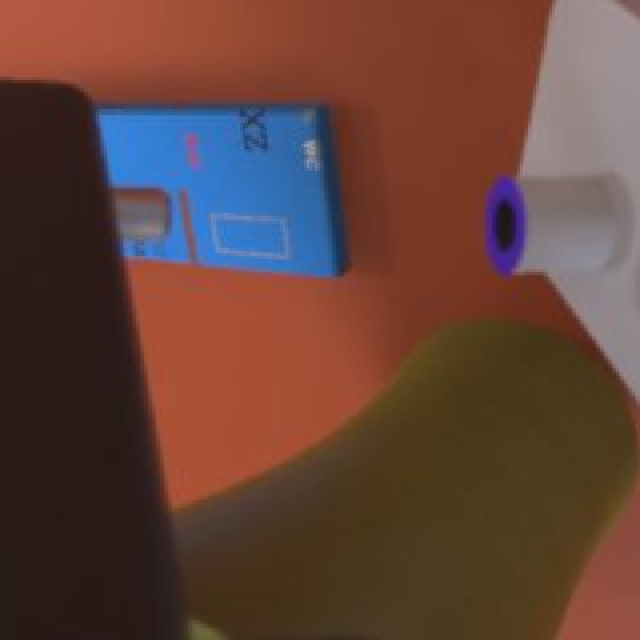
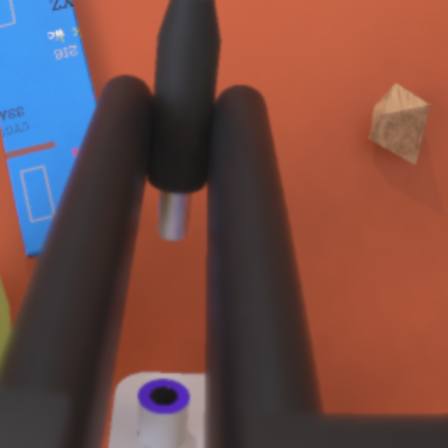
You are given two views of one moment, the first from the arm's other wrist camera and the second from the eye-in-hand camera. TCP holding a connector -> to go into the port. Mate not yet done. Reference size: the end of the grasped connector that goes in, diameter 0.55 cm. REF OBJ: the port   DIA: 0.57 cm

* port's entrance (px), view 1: (505,225)
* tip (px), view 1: (168,214)
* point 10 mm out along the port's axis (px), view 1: (419,227)
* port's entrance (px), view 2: (163,396)
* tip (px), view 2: (172,235)
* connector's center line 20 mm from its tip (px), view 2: (181,131)
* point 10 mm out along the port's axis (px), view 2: (165,359)
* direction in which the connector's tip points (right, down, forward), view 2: [-0.08, 0.93, 0.36]
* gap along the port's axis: 36.2 mm
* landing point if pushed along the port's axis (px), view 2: (165,386)
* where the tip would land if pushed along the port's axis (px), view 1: (495,210)

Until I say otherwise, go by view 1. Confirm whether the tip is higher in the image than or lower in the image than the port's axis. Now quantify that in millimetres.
1.6 mm higher

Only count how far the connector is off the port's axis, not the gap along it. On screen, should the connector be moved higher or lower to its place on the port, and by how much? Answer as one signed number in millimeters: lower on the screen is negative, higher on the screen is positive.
-1.6 mm

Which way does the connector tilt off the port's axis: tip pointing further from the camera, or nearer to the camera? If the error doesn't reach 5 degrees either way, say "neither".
neither

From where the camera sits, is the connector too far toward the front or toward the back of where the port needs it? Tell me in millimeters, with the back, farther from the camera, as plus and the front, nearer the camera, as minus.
+2.3 mm

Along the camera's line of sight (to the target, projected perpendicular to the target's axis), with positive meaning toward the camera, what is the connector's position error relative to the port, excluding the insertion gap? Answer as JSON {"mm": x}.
{"mm": -2.3}
